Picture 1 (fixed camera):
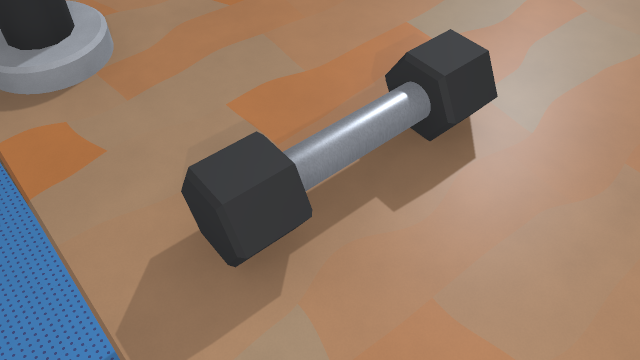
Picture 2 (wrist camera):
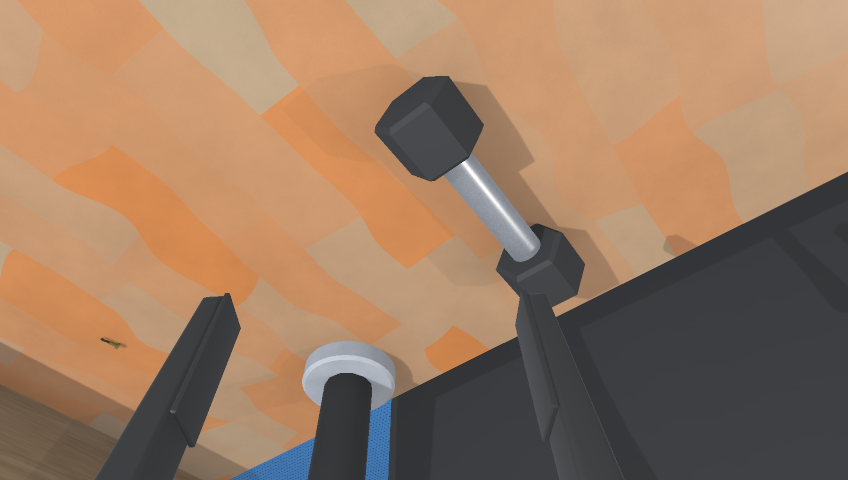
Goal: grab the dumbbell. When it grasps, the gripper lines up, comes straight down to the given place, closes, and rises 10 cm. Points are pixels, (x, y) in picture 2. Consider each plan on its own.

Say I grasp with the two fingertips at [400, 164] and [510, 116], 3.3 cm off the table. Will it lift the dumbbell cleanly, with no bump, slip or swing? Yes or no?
No

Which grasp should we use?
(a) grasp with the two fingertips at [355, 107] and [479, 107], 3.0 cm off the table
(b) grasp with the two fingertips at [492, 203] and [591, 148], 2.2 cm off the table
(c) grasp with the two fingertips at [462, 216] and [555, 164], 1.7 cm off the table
(c)

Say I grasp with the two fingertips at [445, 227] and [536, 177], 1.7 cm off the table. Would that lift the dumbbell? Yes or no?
Yes
